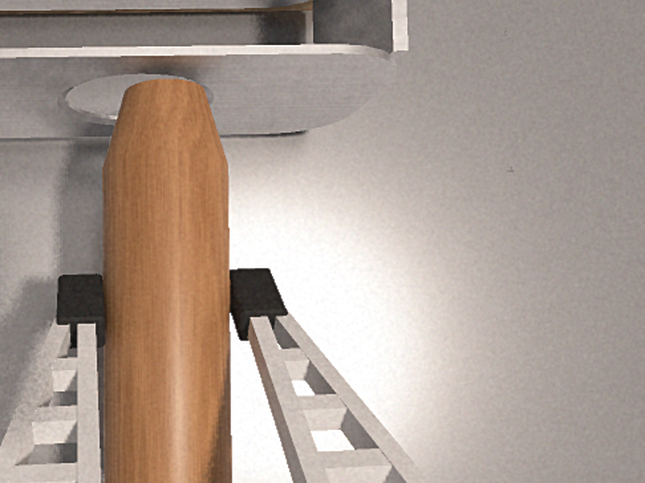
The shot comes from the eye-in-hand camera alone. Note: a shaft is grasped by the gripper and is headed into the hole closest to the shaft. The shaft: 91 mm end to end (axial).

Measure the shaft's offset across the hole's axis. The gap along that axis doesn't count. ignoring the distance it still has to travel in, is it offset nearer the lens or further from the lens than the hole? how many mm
nearer the lens, 12 mm
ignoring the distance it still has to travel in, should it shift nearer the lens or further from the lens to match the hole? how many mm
further from the lens, 12 mm
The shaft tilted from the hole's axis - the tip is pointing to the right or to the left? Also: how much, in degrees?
Right, 1 deg
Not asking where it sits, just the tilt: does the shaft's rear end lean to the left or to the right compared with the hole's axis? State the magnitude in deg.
Left, 1 deg
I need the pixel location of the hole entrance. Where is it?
(135, 102)
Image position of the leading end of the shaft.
(164, 93)
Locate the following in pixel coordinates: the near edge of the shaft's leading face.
(164, 78)
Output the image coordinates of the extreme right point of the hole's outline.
(204, 99)
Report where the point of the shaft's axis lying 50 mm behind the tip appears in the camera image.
(166, 326)
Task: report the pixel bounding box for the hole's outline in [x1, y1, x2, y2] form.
[66, 77, 205, 123]
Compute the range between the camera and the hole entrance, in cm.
16.6 cm
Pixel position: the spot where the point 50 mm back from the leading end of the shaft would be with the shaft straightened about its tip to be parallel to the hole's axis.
(170, 326)
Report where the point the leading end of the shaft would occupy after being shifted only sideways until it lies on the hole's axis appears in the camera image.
(135, 112)
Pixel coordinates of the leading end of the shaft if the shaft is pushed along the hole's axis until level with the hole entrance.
(164, 83)
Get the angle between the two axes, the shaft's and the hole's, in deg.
1 deg
